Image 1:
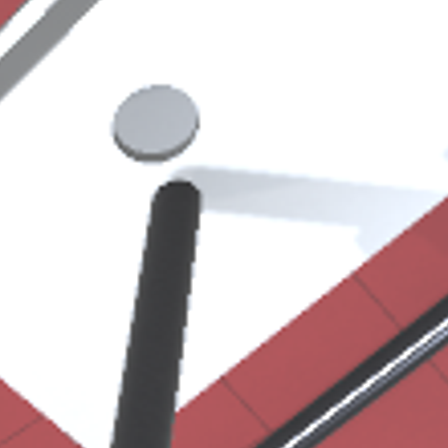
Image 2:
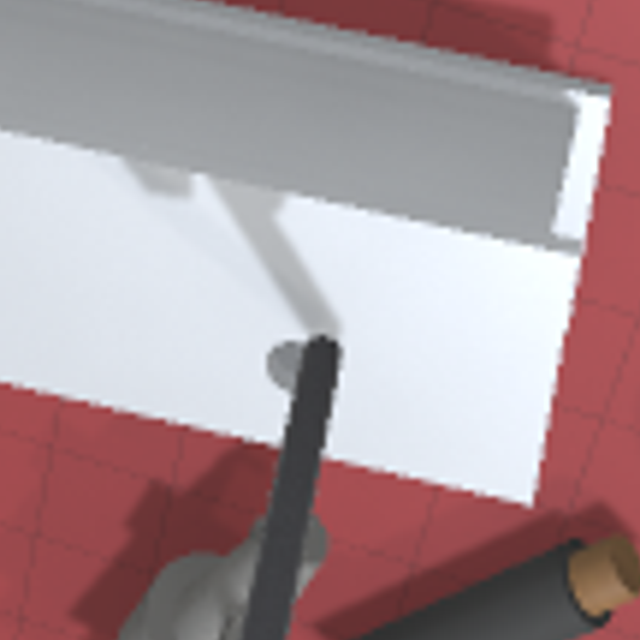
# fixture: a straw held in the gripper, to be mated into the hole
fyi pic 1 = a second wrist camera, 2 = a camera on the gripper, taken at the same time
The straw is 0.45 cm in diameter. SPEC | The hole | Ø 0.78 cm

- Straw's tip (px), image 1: [176, 201]
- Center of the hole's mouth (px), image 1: [155, 124]
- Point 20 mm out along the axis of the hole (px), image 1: [154, 203]
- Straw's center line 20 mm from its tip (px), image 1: [160, 308]
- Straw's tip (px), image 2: [322, 352]
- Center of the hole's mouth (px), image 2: [298, 368]
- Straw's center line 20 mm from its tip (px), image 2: [294, 489]
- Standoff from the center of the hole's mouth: 3.1 mm
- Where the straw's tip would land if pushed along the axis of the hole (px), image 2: [329, 333]
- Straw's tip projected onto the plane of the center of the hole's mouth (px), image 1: [176, 189]
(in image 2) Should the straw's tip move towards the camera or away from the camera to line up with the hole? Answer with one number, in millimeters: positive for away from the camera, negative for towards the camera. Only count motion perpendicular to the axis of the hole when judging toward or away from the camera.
6.7
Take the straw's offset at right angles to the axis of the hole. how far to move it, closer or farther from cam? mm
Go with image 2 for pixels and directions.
farther, 6.7 mm
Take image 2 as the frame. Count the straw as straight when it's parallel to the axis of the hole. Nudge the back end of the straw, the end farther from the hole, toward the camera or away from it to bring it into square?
Away from it
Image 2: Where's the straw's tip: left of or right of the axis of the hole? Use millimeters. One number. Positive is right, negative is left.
1.9
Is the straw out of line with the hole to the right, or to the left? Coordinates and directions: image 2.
right
